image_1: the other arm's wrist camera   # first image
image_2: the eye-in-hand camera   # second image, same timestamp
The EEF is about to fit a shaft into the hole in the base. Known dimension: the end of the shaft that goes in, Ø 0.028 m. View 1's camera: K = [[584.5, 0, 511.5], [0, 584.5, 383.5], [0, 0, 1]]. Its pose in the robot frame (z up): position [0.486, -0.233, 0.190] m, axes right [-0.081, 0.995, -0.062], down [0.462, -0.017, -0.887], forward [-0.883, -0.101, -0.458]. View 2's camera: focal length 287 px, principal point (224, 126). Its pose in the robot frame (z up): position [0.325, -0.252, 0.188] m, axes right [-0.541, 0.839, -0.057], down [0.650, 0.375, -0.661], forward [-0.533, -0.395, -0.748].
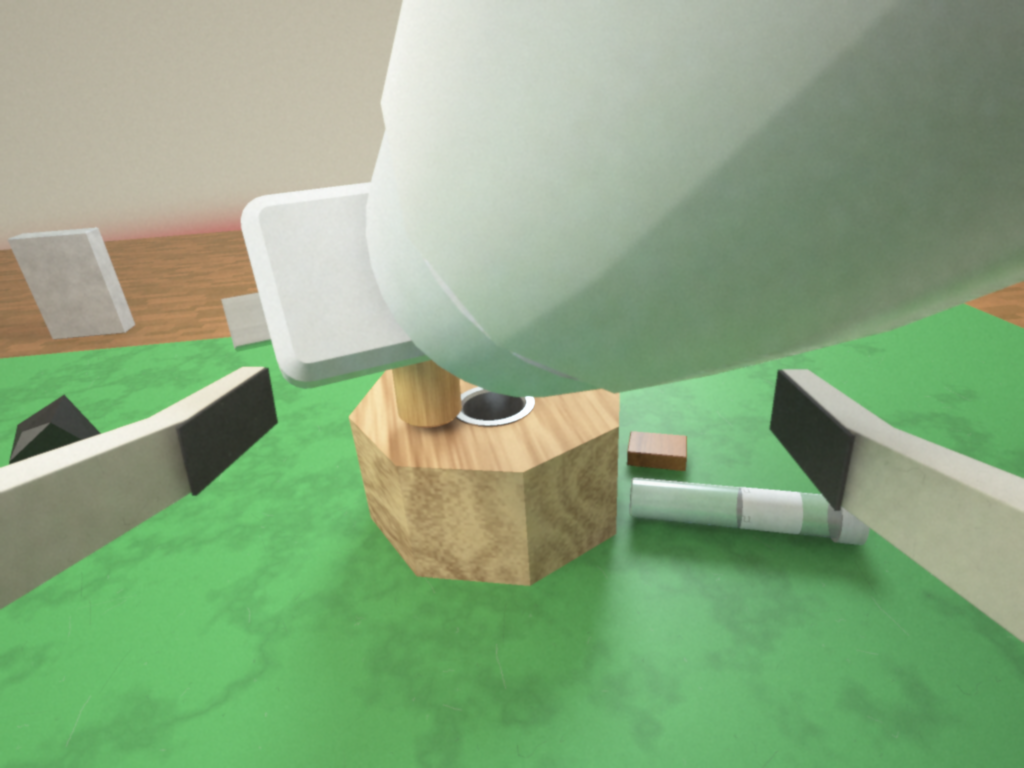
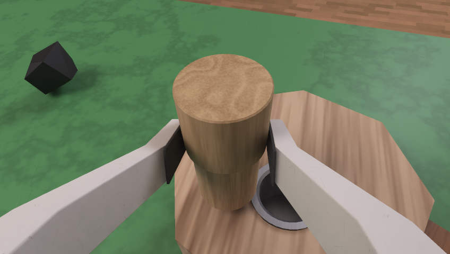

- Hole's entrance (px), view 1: (493, 403)
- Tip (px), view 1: (430, 412)
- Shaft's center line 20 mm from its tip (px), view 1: (426, 372)
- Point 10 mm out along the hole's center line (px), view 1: (491, 384)
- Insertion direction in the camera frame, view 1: [0.06, 0.89, 0.46]
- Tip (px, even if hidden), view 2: (227, 185)
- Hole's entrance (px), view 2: (288, 191)
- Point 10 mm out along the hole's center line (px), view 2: (290, 181)
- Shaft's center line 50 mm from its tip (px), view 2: (224, 118)
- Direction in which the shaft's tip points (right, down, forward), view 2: [0.03, 0.64, 0.77]
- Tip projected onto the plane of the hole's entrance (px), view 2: (228, 188)
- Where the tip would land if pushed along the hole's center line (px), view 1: (431, 419)

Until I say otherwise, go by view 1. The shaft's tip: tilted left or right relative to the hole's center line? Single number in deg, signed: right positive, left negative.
-2.0

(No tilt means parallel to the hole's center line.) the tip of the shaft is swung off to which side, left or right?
left

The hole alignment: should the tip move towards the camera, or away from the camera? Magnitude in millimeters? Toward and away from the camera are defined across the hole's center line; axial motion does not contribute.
Away, 7.8 mm

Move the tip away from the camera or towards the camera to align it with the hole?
Away

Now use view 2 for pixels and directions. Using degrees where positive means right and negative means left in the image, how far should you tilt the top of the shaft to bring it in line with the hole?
-1.7°
